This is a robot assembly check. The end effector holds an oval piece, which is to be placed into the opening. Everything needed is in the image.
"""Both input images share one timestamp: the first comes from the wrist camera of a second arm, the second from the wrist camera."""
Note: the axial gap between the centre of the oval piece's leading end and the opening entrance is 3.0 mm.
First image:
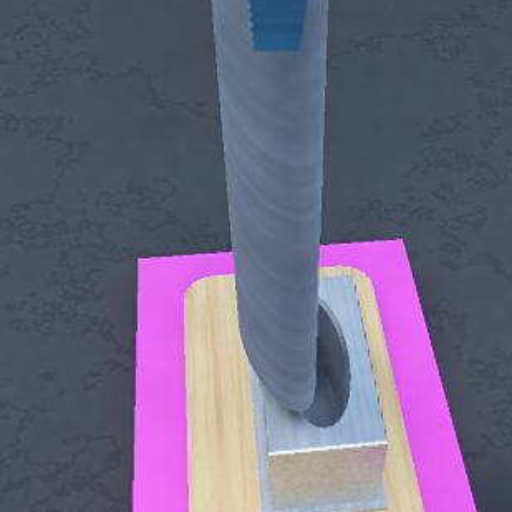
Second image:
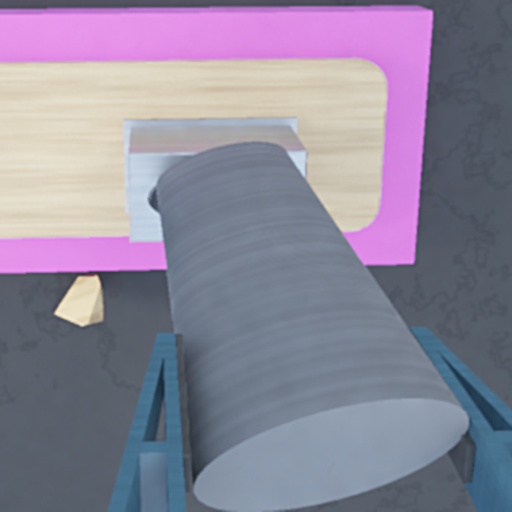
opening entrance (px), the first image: (314, 355)
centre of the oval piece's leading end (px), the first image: (275, 348)
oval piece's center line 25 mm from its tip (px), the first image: (272, 267)
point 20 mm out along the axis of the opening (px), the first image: (316, 296)
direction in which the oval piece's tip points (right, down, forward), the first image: [-0.02, 0.66, 0.75]
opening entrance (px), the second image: (217, 197)
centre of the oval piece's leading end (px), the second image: (221, 170)
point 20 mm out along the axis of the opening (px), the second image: (224, 227)
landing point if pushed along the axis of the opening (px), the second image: (220, 166)
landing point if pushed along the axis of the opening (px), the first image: (275, 356)
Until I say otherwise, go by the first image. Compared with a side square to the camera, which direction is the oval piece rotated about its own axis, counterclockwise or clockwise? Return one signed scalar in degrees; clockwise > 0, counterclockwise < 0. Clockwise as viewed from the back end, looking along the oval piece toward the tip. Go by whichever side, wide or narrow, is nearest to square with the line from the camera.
-18
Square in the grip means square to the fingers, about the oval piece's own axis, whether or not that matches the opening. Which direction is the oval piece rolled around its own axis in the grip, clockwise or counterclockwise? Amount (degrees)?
14 deg counterclockwise
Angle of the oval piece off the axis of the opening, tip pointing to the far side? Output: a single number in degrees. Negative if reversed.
-2
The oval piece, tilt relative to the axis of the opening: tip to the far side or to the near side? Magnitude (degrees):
2 deg to the near side
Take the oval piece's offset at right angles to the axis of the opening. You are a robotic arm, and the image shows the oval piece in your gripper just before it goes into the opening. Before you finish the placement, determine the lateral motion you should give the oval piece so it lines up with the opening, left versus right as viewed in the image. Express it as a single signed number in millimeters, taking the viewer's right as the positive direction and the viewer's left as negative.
+9 mm
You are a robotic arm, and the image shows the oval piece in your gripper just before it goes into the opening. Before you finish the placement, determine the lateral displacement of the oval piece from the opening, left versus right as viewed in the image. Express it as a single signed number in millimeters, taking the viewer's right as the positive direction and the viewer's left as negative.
-9 mm
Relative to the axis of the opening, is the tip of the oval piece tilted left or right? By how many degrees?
0 deg
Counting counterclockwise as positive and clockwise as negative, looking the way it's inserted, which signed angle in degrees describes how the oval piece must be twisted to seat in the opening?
-14°
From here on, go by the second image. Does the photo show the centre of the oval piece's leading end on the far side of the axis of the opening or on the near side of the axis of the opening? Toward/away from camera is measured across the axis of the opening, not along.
near side
